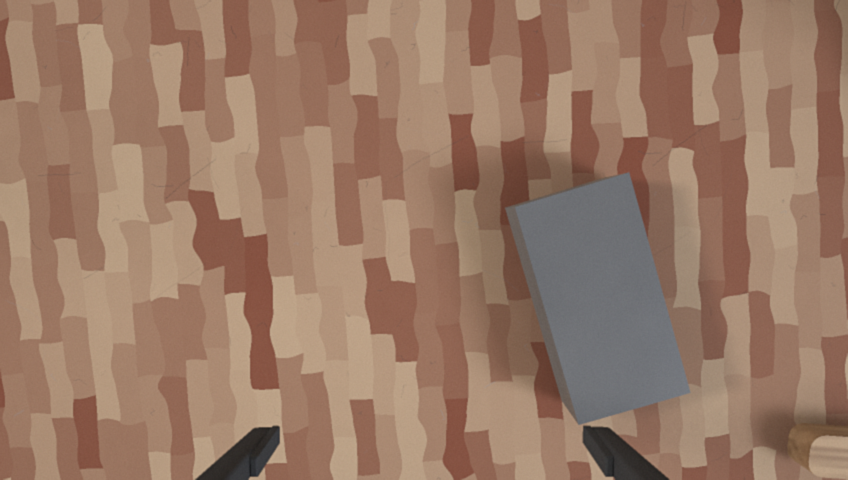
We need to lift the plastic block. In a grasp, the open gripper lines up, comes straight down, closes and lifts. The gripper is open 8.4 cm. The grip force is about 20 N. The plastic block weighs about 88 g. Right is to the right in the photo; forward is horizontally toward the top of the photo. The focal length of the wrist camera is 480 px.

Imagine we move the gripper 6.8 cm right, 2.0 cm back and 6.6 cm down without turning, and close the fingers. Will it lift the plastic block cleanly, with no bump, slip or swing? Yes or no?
No

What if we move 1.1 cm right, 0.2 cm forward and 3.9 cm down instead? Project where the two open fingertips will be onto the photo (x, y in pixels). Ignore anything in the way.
(344, 378) and (578, 378)

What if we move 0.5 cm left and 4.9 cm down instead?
(306, 374) and (526, 374)
